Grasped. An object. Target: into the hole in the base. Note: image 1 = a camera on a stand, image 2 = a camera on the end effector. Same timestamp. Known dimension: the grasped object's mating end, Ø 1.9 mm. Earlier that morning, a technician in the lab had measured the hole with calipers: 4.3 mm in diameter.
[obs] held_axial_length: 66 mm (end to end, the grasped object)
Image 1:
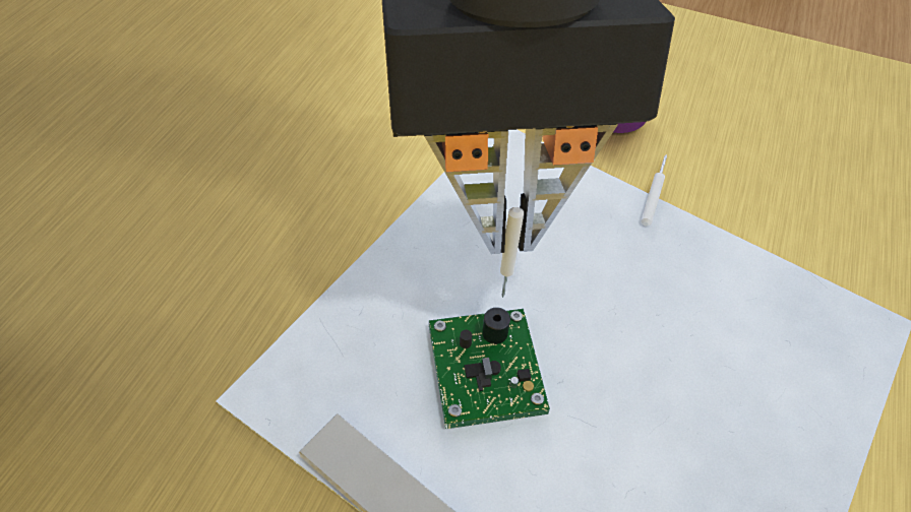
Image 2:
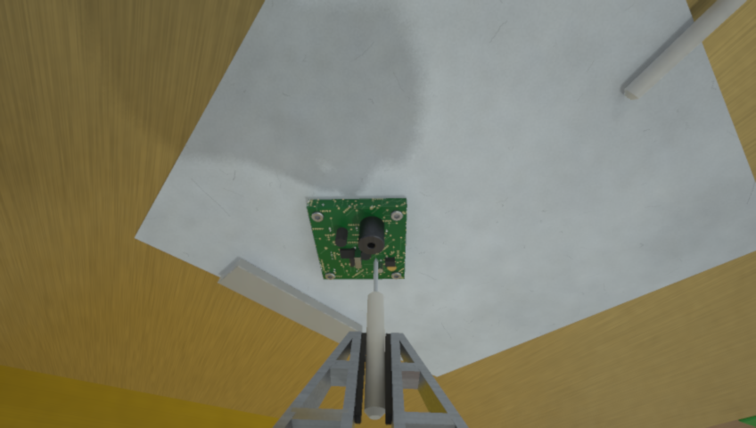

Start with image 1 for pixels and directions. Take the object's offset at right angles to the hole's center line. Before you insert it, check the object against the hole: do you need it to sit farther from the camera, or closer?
Closer

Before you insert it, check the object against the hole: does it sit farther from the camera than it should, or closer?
Farther

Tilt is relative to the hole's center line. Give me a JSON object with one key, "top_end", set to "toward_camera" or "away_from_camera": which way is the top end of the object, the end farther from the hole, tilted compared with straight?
{"top_end": "away_from_camera"}

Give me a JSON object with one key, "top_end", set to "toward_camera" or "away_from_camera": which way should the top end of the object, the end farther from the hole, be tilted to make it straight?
{"top_end": "toward_camera"}

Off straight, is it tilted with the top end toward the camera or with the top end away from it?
Top away

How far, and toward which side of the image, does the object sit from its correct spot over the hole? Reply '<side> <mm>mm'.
right 1.4mm
